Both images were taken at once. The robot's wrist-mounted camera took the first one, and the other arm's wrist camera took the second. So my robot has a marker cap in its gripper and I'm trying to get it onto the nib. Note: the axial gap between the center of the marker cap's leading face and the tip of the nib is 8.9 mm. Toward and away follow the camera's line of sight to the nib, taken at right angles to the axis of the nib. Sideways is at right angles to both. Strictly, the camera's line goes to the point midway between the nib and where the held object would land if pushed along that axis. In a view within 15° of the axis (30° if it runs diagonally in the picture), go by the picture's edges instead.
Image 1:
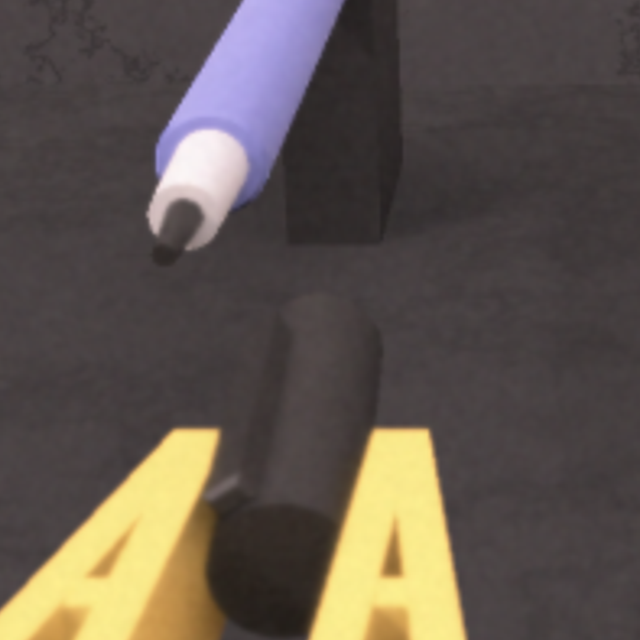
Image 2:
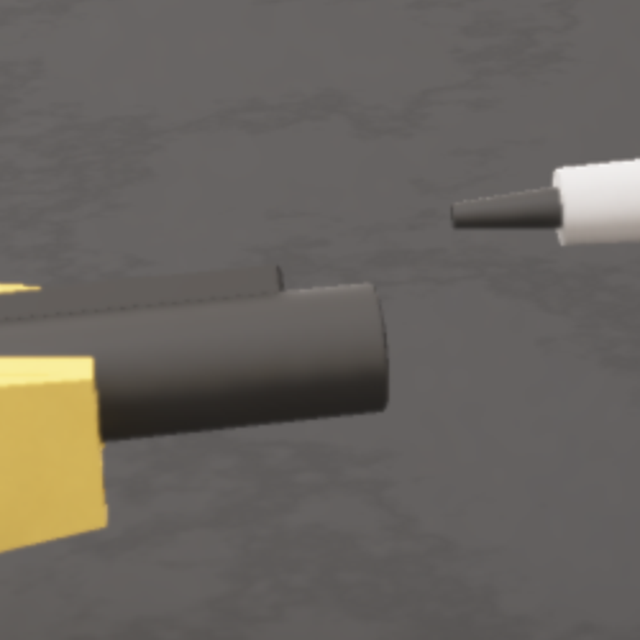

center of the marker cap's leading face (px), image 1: [321, 349]
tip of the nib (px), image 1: [164, 255]
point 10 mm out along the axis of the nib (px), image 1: [142, 297]
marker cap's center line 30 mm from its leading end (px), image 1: [292, 510]
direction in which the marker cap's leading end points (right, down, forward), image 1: [-0.07, -0.29, 0.96]
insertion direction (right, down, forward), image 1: [-0.02, -0.29, 0.96]
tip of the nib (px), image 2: [452, 216]
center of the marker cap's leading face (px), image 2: [379, 347]
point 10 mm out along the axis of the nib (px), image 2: [345, 225]
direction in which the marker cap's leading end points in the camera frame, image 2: [0.97, -0.09, 0.20]
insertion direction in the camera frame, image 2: [0.98, -0.08, 0.15]
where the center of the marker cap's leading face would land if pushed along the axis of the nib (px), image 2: [479, 338]
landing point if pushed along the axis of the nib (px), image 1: [333, 309]

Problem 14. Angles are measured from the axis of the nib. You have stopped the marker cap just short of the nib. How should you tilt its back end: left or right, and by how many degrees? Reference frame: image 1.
Left, 3°

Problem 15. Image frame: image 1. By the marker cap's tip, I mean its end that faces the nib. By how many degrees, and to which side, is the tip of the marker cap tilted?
3° to the left

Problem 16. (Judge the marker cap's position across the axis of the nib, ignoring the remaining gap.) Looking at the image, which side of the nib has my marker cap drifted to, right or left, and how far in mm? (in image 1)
Right, 17 mm

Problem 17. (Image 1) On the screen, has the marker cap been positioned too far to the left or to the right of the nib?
It has been positioned too far to the right.

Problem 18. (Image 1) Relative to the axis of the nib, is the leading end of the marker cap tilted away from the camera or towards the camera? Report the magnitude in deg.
away, 1°

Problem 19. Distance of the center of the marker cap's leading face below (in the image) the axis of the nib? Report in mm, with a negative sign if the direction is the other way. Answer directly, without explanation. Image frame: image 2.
11

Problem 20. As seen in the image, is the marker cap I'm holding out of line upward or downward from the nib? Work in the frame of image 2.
downward
